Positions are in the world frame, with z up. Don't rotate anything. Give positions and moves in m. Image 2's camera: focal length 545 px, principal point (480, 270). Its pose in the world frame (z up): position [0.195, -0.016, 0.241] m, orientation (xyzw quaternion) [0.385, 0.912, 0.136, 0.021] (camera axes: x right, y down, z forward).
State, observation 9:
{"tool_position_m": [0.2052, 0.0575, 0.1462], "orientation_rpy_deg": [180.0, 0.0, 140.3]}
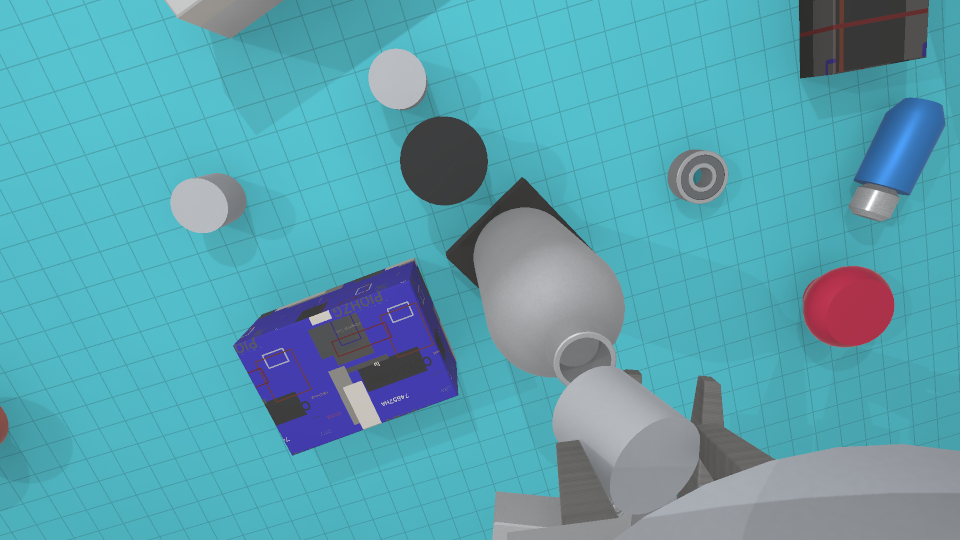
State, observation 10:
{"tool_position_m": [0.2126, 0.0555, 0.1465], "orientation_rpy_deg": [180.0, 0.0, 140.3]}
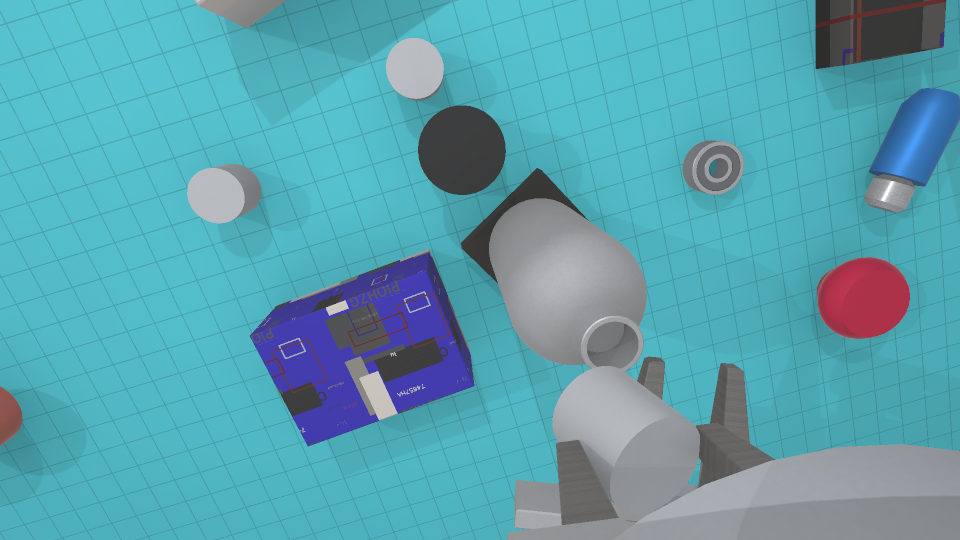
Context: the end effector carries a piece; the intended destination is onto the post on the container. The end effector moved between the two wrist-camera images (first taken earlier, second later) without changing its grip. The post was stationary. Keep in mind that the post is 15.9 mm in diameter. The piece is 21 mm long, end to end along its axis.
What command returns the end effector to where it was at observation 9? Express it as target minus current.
[-0.0074, 0.0020, -0.0003]
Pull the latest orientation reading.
[180.0, 0.0, 140.3]
